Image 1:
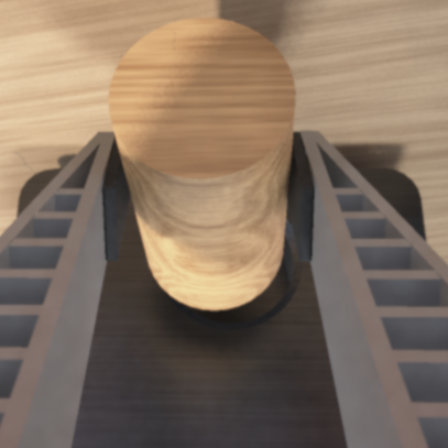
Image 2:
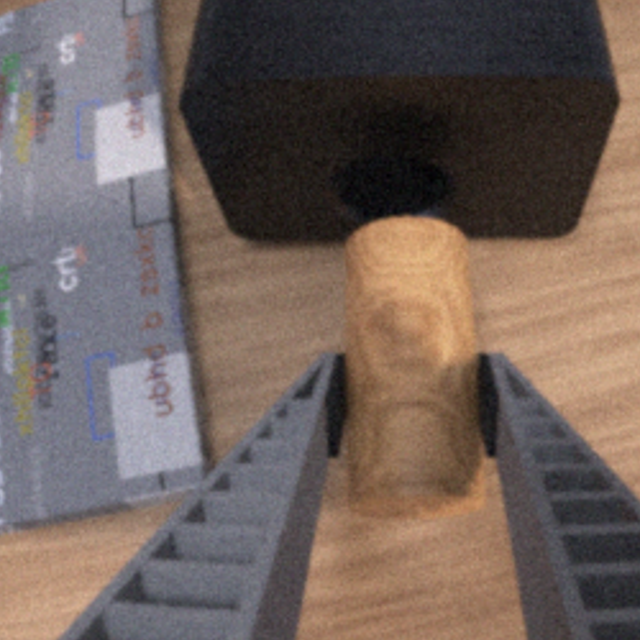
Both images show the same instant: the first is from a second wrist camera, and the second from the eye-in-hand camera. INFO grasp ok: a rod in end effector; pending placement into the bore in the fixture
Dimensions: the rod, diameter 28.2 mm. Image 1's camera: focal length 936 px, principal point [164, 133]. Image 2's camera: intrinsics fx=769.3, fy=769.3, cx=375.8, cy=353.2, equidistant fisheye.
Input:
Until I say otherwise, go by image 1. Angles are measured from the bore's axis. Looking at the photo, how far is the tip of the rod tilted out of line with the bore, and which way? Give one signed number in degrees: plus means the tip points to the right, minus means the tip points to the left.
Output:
2°

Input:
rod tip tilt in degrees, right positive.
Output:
2

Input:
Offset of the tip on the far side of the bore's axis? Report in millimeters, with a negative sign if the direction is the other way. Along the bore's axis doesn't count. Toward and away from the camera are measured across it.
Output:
-3.6

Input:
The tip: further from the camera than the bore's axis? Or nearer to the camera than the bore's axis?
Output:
nearer

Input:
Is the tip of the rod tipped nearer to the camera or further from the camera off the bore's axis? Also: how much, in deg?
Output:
0°

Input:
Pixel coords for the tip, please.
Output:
[214, 243]

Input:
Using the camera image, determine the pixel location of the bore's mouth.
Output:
[229, 258]

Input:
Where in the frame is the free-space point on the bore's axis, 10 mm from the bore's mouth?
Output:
[230, 241]

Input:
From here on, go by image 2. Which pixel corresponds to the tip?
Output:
[405, 248]

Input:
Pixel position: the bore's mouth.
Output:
[391, 193]

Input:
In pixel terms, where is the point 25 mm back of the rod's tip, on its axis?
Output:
[410, 349]

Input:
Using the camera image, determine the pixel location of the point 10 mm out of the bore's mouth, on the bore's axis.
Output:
[391, 228]

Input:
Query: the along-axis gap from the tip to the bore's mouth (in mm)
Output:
17.4 mm

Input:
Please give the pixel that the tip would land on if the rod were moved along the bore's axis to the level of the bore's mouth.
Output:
[405, 185]

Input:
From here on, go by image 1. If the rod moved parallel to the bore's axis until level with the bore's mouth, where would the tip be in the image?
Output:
[213, 273]

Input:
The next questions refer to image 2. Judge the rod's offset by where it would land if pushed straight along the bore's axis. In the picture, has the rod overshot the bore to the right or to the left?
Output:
It has overshot to the right.

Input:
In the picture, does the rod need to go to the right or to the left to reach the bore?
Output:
It needs to go to the left.
